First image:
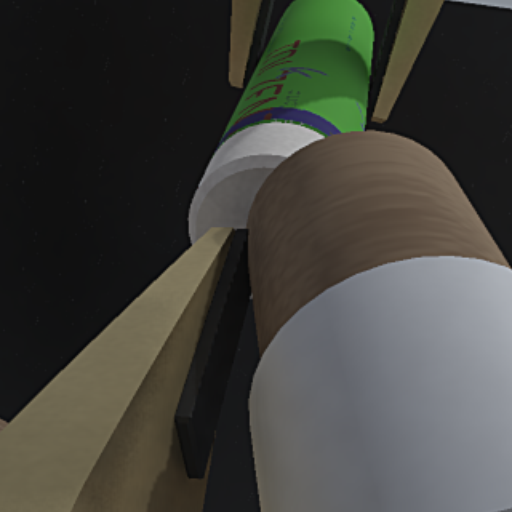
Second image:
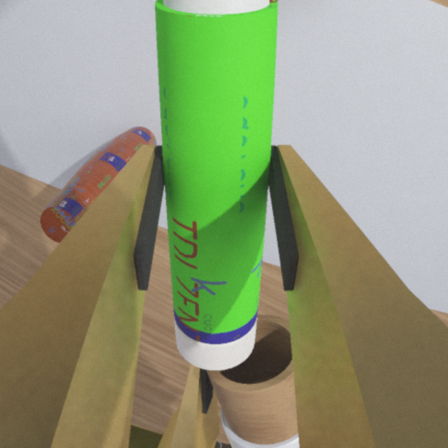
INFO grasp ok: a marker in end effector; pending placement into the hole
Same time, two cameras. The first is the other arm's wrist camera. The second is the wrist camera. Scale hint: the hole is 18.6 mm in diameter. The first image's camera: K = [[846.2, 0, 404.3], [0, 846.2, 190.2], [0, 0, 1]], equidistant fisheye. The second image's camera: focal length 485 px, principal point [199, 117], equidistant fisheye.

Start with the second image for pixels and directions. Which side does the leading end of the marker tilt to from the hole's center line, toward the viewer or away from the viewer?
Away
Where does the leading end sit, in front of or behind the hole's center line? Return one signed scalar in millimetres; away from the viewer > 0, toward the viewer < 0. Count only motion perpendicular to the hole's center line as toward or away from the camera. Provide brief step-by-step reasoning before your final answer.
The second image: leading end at [215, 341], hole at [253, 350]
The first image: leading end at [269, 236], hole at [356, 232]
Let g be the gap along the axis, d the offset away from the second image's camera, and s the offset to the right in the second image
s ≈ -7.7 mm
In the second image it looks 4.4 mm out along the axis: 0.62 g + 0.78 d + 0.04 s = 4.4
In the first image it looks 2.6 mm out along the axis: 0.52 g - 0.63 d - 0.58 s = 2.6
Solving: g = 1.9 mm, d = 4.5 mm
Answer: +4.5
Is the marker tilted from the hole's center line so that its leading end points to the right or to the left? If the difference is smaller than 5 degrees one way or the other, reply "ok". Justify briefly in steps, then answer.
Leading end at [215, 341]
50 mm back along its center line: [216, 155]
If it were straight, that would be at [154, 155]
The difference has a component of 59.2 px to the right
At about 5.93 px/mm, that's 59.2 / 5.93 = 10.0 mm
Its tail end leans asin(10.0 / 50) = 12° that way, so its leading end points to the left
Answer: Left
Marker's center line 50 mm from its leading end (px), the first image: [312, 80]
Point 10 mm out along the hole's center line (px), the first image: [341, 188]
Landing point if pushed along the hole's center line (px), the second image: [217, 346]
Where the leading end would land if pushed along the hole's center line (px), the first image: [270, 245]
